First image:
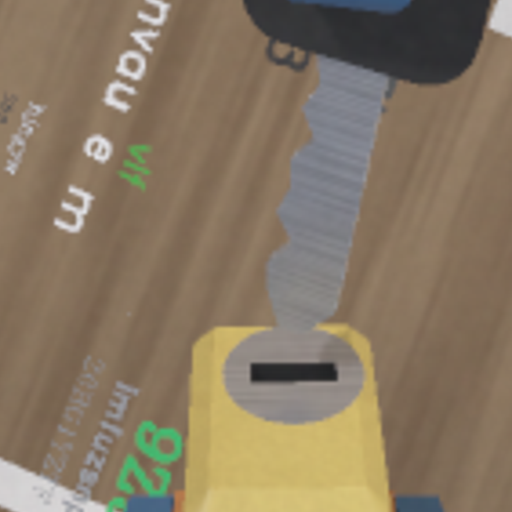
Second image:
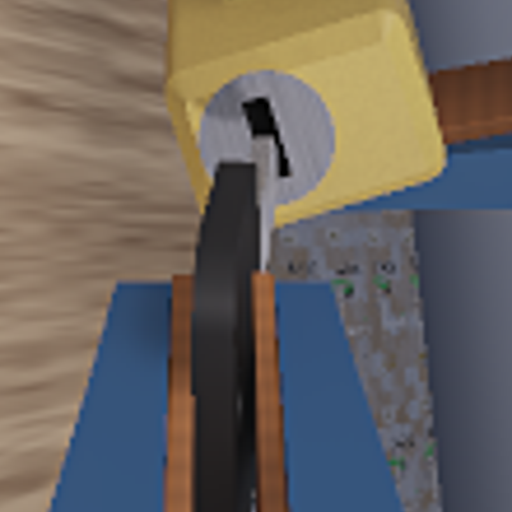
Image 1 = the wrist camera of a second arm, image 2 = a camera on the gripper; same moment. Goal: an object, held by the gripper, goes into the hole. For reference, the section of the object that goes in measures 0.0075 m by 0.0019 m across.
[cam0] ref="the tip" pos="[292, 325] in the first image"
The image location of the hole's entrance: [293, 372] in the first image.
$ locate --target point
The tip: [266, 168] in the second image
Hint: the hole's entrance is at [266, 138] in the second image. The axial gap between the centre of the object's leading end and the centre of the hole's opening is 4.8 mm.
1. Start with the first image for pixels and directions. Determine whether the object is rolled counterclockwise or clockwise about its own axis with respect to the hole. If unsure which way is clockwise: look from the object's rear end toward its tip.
clockwise

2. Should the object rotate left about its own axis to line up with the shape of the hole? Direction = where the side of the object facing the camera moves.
no

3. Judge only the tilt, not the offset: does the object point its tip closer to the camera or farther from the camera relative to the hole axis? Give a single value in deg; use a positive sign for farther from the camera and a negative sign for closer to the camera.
-3

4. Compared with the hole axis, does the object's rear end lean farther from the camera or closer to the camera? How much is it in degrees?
farther, 3°

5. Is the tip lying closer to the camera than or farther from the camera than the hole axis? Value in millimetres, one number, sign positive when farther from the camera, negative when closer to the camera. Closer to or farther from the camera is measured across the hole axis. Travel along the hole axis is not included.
0.2

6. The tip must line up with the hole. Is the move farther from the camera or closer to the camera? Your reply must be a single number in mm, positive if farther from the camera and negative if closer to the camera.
-0.2

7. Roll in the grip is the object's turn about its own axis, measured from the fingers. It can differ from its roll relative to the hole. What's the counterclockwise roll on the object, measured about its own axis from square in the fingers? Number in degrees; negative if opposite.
-1

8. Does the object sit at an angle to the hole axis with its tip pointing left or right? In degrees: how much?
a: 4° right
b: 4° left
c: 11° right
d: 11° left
d

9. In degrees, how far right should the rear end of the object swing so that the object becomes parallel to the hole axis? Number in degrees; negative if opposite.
-11

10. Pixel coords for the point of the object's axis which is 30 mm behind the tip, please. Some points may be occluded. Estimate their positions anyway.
[357, 25]

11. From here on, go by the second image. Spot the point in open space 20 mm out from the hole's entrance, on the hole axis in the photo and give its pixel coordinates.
[274, 262]

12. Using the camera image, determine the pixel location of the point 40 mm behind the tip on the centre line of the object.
[226, 370]

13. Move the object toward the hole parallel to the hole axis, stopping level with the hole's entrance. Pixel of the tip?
[265, 140]

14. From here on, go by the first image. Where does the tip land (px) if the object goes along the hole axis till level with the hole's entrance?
[291, 371]
